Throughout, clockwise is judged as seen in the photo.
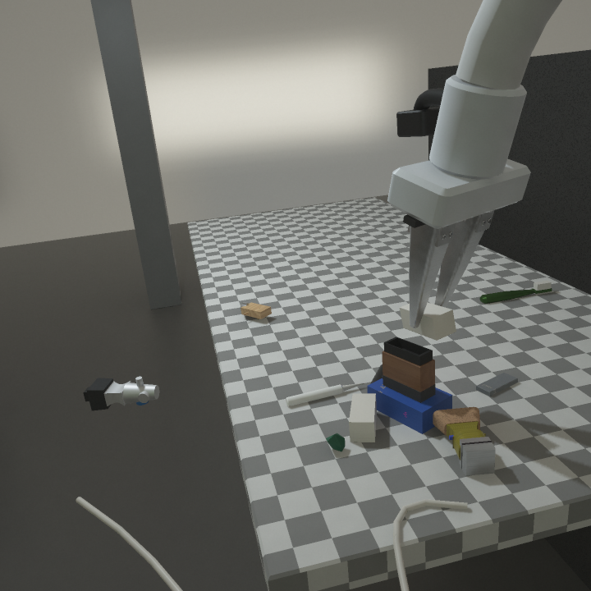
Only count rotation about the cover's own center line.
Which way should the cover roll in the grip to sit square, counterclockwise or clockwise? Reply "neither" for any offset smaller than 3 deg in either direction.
Counterclockwise
